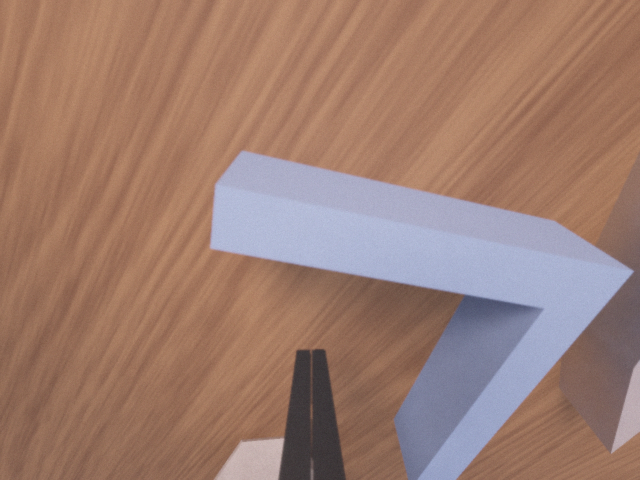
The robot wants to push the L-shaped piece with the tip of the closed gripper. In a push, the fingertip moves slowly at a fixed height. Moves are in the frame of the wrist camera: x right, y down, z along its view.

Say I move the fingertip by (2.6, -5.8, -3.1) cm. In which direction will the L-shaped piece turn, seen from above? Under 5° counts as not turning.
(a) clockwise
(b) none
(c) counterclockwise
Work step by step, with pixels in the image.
The push goes from (311, 359) to (408, 182).
In the image, it goes mostly up.
The center of mass is at (443, 317). Projected to the push's height, it's at (449, 330).
The push's line passes left of the center of mass.
Pushing up, left of the center of mass, turns it clockwise.
Answer: a
